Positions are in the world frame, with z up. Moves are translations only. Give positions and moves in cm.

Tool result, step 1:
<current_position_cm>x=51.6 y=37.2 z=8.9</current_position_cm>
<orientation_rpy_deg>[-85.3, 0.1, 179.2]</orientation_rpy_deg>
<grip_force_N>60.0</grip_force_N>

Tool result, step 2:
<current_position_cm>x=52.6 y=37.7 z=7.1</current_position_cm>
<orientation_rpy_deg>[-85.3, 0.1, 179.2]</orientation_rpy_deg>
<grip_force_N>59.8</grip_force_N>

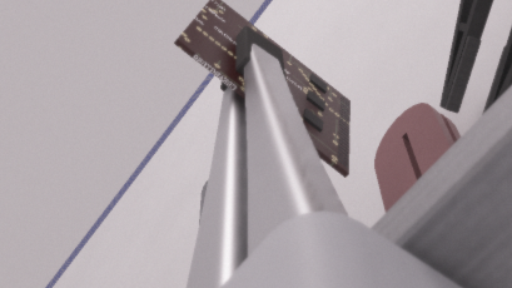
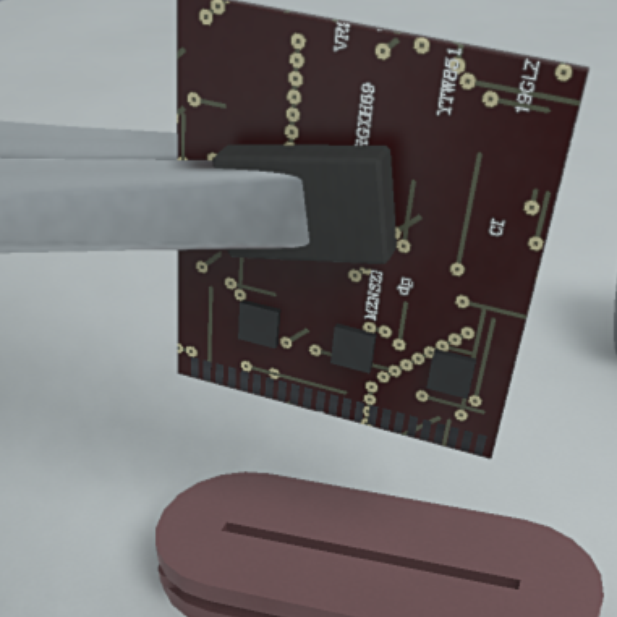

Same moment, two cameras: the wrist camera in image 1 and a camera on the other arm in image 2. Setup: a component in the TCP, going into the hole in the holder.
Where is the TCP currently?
x=52.6 y=37.7 z=7.1

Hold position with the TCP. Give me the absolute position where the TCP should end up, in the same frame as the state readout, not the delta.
x=52.6 y=37.7 z=7.1

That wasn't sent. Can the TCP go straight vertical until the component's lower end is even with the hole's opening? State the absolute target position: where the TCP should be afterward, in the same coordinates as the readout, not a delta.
x=52.6 y=37.7 z=4.5
